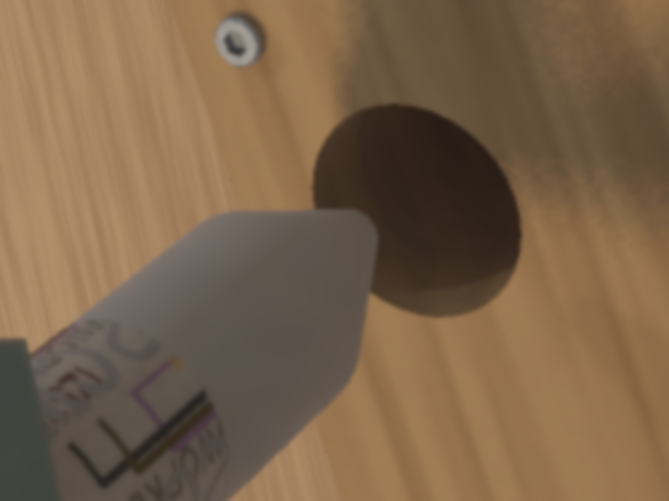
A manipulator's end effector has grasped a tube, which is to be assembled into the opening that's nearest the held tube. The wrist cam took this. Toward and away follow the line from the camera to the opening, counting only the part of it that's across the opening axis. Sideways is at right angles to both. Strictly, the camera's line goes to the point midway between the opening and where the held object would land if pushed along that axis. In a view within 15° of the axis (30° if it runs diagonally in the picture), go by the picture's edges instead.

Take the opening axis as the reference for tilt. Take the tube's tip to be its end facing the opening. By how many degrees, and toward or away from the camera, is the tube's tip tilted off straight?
3 degrees, toward the camera.
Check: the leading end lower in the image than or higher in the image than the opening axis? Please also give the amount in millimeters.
Higher, 1.7 mm
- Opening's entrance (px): (414, 211)
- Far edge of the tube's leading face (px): (341, 246)
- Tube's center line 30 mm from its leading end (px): (127, 429)
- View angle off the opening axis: 35°
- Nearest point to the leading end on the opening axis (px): (362, 258)
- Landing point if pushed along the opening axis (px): (407, 186)
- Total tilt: 3°
